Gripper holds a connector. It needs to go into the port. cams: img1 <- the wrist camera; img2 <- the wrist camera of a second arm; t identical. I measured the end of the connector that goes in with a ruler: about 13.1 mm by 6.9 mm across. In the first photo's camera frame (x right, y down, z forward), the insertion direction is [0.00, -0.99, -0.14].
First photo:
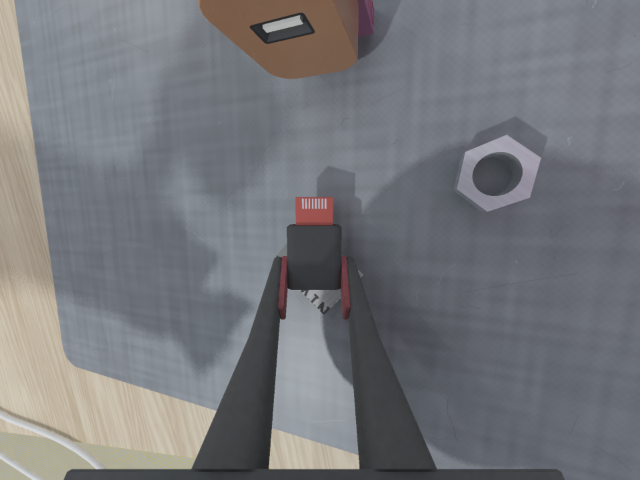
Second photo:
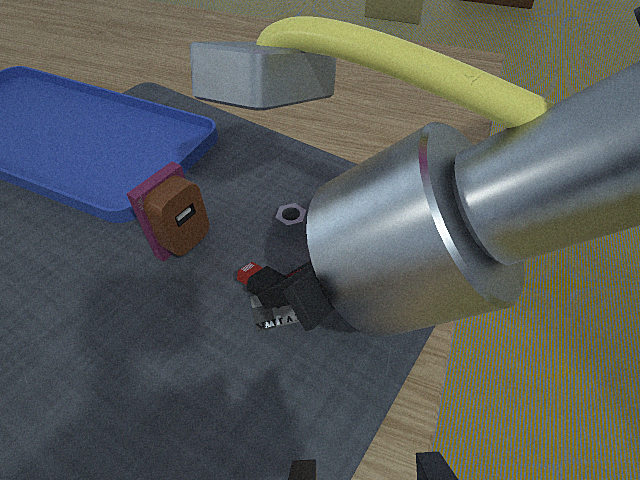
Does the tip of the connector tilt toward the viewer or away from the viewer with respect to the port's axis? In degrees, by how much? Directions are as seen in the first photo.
0 degrees
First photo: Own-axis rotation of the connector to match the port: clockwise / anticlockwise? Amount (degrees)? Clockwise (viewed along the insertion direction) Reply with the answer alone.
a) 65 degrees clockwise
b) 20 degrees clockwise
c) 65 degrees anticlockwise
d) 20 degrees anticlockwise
d
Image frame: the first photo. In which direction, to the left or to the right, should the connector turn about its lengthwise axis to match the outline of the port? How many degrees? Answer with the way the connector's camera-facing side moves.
Left, 20 degrees
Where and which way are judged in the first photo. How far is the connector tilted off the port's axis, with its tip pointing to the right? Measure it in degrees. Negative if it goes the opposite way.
0
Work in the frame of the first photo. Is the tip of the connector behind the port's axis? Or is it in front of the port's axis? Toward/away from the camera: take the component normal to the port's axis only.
Behind
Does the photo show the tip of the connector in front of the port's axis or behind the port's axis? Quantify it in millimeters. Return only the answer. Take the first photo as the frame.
Behind, 22.4 mm
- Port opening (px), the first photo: [282, 29]
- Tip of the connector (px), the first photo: [314, 197]
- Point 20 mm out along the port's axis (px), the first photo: [284, 111]
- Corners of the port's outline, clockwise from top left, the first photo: [252, 27], [301, 14], [312, 31], [266, 42]
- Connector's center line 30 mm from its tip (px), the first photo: [314, 278]
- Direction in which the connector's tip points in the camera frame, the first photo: [0.00, -0.99, -0.14]
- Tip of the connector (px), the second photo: [244, 270]
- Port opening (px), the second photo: [185, 215]
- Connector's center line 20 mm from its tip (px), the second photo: [270, 285]
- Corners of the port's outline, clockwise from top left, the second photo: [175, 217], [192, 204], [194, 212], [178, 225]
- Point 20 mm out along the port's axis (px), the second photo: [210, 228]
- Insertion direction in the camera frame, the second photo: [-0.83, -0.41, 0.37]
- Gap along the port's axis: 42.2 mm
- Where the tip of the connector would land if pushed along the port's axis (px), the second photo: [194, 241]
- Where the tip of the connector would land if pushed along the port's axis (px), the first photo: [313, 70]
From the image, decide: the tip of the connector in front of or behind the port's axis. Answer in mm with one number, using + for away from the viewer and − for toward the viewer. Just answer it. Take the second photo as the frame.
20.9
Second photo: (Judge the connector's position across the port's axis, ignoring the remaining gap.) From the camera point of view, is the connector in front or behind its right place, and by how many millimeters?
Behind, 20.9 mm
